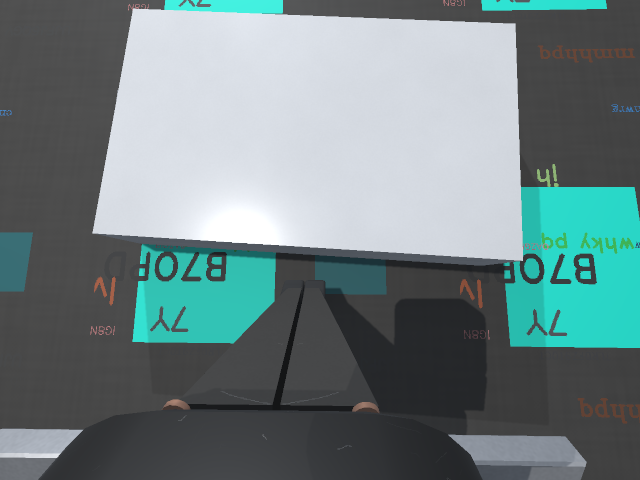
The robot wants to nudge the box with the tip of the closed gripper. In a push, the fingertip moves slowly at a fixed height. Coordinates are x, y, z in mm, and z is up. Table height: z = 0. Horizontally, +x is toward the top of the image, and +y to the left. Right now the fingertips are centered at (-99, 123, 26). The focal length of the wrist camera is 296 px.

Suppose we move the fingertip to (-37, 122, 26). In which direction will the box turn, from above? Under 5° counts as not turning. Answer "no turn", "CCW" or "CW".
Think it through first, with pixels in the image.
The push goes from (305, 291) to (309, 164).
In the image, it goes mostly up.
The center of mass is at (313, 142). Projected to the push's height, it's at (313, 134).
The push's line passes through the center of mass.
Pushing up, through the center of mass, slides it with almost no turn.
Answer: no turn

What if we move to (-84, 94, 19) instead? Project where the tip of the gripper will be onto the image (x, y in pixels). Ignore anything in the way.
(365, 260)
